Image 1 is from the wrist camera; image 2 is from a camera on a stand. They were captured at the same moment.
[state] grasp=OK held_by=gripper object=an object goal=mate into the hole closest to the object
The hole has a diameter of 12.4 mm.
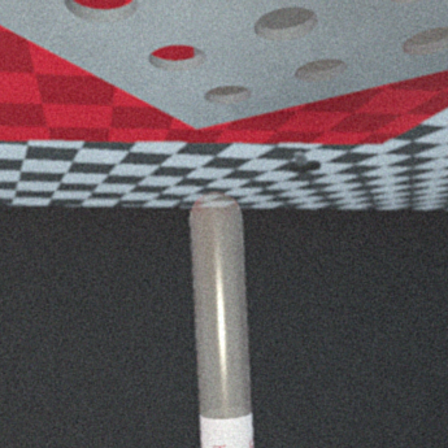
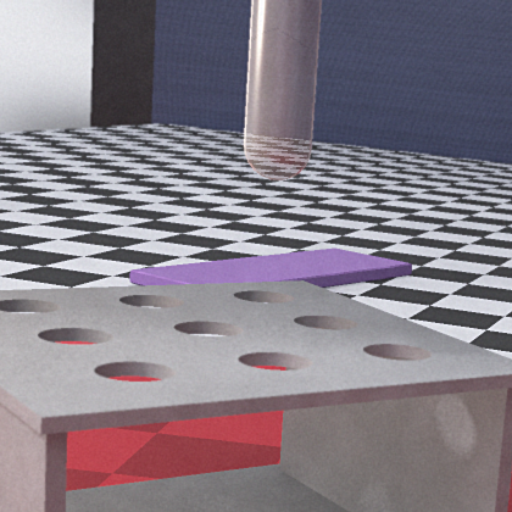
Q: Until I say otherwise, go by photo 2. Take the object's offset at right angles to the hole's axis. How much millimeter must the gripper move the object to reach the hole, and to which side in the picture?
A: 1.8 mm to the right

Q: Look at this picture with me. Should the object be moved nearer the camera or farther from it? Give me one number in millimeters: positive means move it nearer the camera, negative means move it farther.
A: +5.8 mm

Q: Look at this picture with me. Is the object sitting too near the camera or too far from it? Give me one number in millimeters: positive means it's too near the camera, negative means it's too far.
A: -5.8 mm
